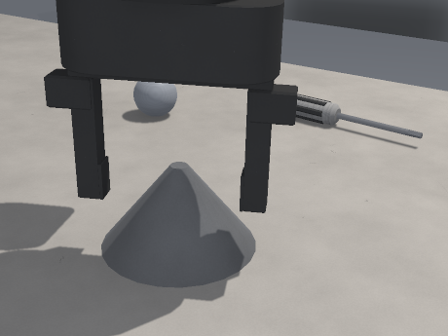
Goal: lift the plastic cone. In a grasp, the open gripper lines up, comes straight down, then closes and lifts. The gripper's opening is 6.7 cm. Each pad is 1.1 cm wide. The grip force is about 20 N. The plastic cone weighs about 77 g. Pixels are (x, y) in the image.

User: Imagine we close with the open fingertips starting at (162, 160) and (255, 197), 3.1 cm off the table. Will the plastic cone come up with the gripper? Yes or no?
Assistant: No
